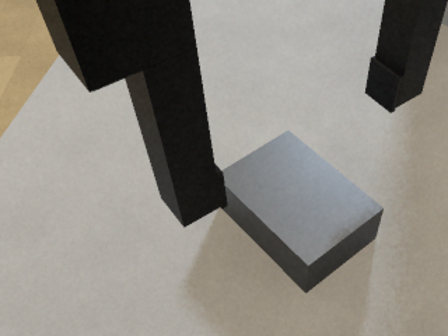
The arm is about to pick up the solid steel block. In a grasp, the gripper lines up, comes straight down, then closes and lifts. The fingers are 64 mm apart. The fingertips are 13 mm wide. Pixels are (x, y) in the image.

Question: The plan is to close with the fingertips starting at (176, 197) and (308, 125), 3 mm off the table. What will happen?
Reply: The fingers miss it, and close on air.
